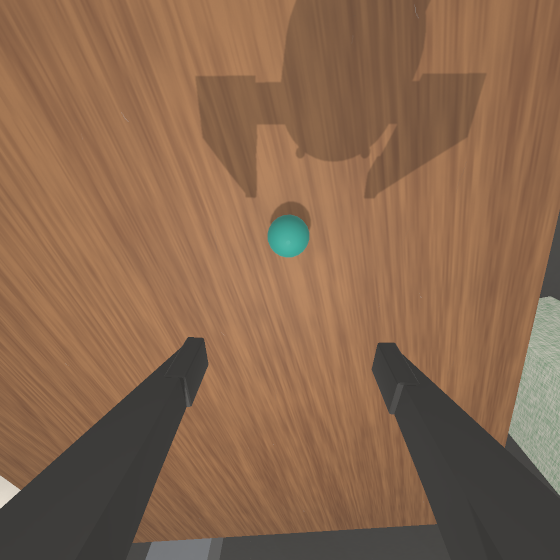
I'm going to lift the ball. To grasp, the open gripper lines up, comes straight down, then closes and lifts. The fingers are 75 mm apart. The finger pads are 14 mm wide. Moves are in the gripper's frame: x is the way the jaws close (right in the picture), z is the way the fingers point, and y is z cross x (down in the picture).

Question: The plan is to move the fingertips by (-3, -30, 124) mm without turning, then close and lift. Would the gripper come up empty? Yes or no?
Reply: No

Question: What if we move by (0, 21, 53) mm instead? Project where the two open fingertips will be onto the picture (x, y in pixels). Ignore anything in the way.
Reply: (235, 321) and (343, 323)
